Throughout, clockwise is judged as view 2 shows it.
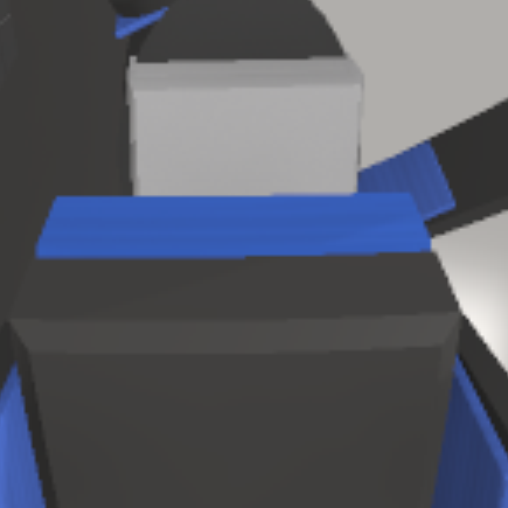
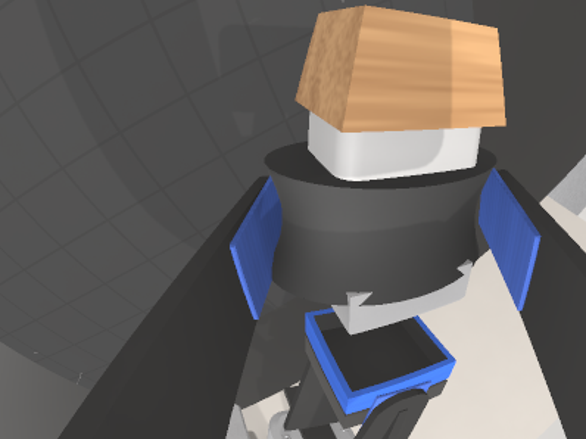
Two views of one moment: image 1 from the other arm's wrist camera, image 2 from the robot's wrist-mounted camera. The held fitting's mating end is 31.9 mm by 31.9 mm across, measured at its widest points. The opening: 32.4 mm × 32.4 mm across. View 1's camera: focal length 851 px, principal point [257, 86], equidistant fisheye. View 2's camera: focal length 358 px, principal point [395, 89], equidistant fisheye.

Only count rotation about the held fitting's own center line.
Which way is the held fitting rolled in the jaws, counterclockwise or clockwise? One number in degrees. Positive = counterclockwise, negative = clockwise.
+27
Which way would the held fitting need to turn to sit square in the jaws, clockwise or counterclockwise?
Clockwise
